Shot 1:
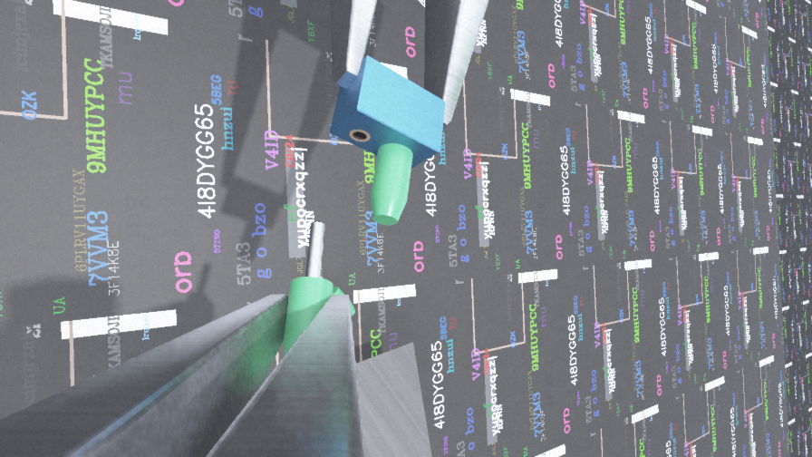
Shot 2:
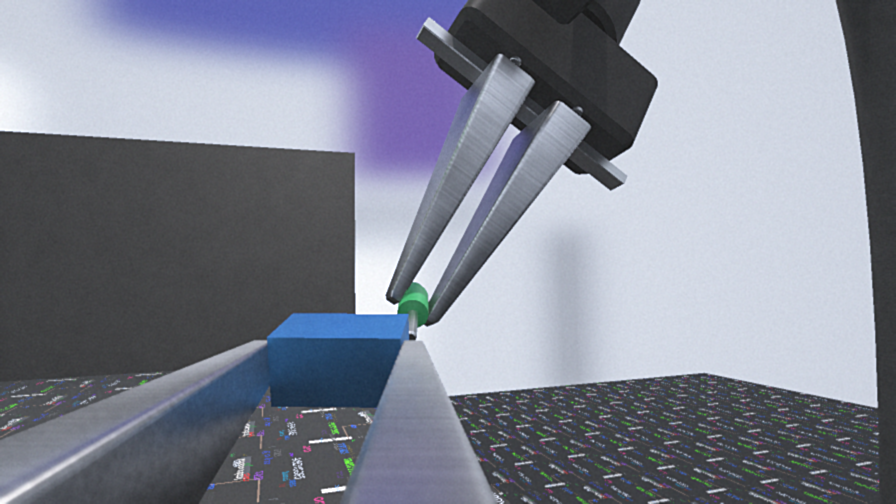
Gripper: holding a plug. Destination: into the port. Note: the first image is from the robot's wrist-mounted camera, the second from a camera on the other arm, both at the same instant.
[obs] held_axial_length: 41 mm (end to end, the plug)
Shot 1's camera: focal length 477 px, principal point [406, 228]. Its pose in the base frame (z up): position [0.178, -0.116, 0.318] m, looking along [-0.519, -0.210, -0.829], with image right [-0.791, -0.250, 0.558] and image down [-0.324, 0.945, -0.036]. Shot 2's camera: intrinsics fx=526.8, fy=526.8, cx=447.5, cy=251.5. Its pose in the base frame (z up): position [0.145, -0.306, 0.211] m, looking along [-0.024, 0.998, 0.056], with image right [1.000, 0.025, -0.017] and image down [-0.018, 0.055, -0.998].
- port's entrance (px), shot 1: [359, 135]
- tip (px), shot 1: [318, 223]
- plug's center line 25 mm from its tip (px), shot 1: [309, 310]
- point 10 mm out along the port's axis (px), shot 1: [354, 164]
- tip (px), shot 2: [410, 337]
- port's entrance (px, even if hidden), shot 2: [381, 352]
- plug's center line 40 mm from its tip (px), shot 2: [414, 291]
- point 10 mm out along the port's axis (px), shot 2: [386, 339]
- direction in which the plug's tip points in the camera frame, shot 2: [0.03, 0.29, -0.96]
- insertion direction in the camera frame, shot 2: [-0.02, 0.17, -0.99]
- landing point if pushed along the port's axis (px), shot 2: [400, 373]
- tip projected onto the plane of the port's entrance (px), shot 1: [336, 136]
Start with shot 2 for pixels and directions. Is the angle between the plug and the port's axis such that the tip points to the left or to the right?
right
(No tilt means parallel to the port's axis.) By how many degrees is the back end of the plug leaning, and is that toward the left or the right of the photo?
5.0°, toward the left.
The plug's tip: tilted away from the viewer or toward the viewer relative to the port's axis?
away
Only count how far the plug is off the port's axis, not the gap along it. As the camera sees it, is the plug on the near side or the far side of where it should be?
the far side
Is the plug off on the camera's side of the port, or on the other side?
the other side
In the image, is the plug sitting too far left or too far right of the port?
Right
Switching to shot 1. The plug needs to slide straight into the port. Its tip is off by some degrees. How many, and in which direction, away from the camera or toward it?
5.4 degrees, away from the camera.
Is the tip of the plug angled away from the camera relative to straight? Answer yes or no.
yes
